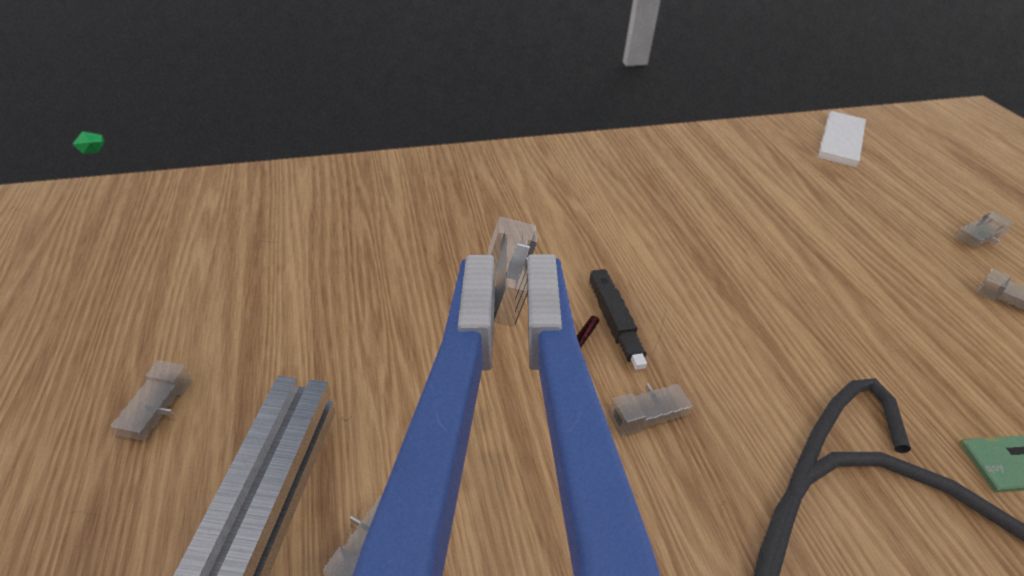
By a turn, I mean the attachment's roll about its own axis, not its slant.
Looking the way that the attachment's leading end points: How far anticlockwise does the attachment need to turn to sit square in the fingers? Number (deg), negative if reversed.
17
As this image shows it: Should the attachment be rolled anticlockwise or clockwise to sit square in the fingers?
anticlockwise
